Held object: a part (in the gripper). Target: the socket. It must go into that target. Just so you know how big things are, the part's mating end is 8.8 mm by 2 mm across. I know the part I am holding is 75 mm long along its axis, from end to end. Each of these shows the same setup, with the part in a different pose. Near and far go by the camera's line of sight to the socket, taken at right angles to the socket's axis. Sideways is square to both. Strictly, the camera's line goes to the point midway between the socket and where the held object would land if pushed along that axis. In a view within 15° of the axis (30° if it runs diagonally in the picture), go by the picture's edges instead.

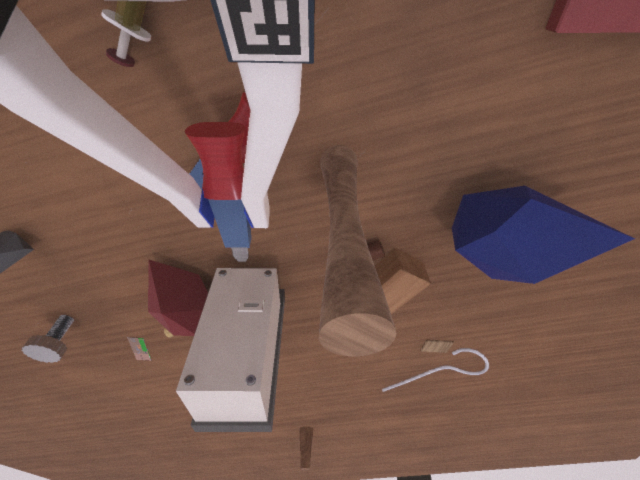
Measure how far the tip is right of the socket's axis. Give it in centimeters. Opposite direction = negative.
0.00

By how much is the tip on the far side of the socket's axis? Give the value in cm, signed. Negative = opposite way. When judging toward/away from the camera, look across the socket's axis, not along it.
0.00

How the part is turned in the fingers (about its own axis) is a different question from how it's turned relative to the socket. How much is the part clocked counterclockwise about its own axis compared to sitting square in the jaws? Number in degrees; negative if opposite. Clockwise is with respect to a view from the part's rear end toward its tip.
0

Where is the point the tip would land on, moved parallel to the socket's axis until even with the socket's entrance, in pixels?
(251, 304)

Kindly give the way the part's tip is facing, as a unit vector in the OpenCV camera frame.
[-0.02, 0.75, 0.66]

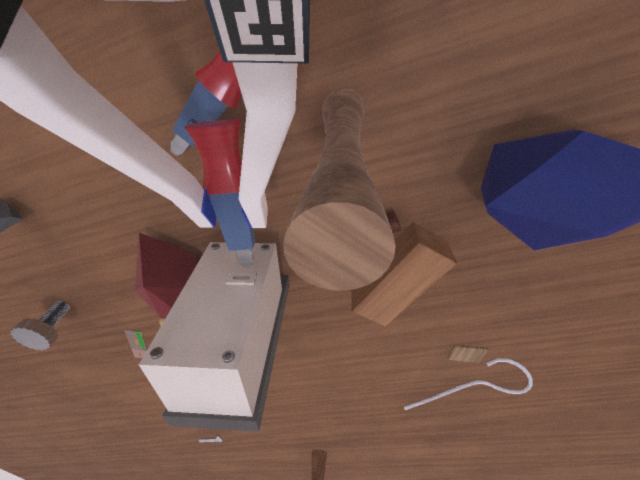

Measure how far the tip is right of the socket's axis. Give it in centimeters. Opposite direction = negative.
0.42

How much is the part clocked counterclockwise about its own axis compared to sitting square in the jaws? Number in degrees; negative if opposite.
-1

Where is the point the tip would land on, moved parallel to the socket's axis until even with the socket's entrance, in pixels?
(249, 275)

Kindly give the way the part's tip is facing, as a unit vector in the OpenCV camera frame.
[0.08, 0.86, 0.50]

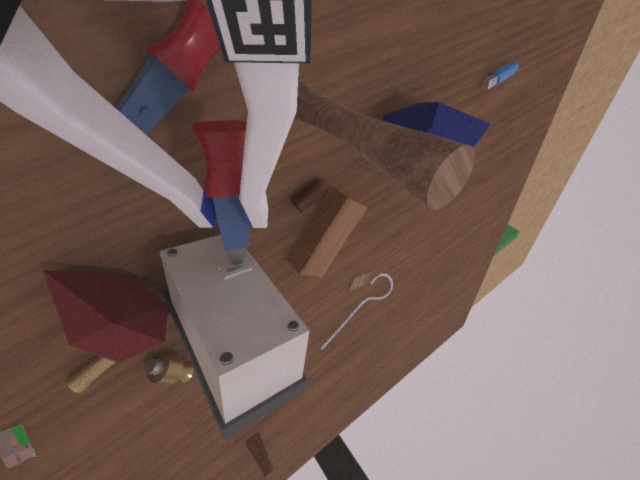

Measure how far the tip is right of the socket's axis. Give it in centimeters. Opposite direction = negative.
0.16

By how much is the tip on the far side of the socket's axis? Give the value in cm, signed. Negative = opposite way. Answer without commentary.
0.30

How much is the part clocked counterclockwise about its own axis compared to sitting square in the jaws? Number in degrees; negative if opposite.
22

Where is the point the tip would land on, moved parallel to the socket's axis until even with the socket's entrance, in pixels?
(238, 264)

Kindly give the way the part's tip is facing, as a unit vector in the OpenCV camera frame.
[-0.07, 0.81, 0.59]

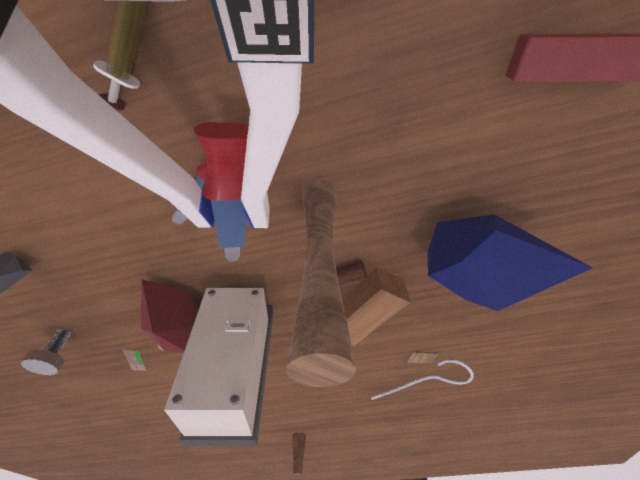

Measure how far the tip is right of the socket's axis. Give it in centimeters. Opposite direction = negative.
0.63

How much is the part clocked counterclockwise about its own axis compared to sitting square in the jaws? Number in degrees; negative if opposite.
16

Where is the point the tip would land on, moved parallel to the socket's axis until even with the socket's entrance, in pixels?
(247, 322)

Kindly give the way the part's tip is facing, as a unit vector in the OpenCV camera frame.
[-0.14, 0.75, 0.65]

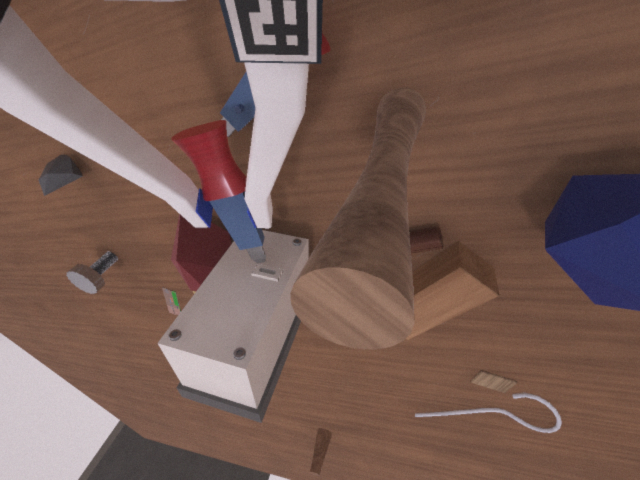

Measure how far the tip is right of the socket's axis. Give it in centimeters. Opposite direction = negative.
-0.27

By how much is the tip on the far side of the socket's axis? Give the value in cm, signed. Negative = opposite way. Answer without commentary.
0.45

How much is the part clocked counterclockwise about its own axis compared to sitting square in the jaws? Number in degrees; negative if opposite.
-1

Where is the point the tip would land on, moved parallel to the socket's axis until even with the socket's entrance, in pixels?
(261, 266)

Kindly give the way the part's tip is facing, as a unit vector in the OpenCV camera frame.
[0.24, 0.78, 0.58]

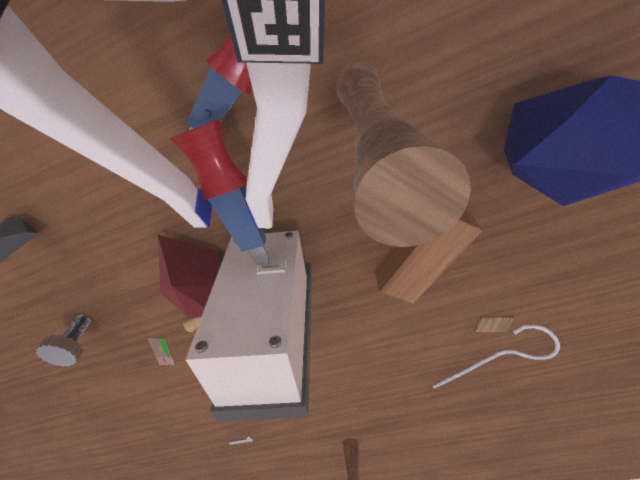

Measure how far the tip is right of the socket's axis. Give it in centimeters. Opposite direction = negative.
-0.35

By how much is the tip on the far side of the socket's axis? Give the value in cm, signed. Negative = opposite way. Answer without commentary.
-0.02

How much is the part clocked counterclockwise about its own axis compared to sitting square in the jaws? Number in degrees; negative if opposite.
-2

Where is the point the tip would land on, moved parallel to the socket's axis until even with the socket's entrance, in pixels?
(265, 267)

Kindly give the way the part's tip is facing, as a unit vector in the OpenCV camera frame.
[0.32, 0.83, 0.47]

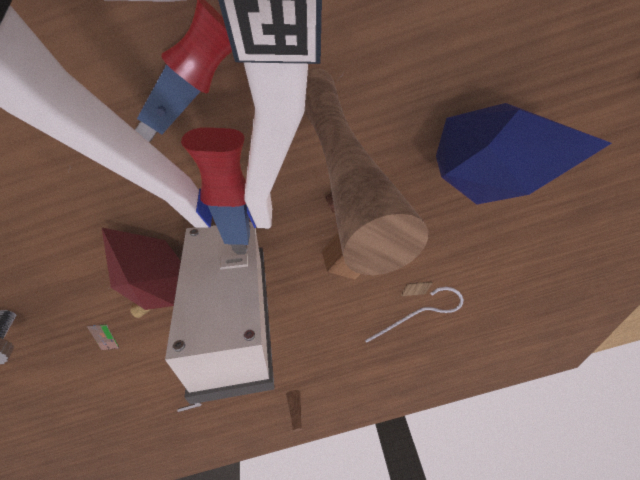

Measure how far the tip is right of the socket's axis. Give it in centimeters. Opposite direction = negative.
0.47

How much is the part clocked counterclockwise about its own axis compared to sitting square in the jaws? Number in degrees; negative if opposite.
0

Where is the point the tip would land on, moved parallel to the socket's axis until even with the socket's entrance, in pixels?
(242, 259)

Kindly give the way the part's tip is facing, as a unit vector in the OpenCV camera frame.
[-0.05, 0.63, 0.78]

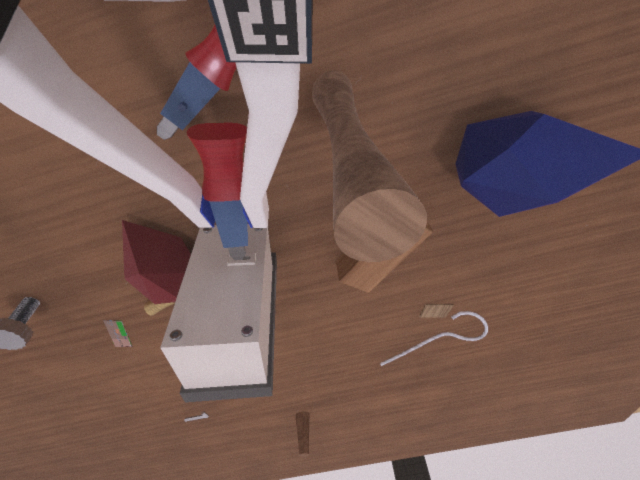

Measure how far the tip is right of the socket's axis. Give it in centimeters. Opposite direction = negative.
-0.19

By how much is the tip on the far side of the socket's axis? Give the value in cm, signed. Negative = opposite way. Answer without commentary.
-0.35

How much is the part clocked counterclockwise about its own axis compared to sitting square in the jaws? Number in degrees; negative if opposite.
11

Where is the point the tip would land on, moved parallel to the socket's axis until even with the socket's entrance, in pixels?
(239, 262)

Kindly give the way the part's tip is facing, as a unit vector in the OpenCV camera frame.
[-0.06, 0.73, 0.68]
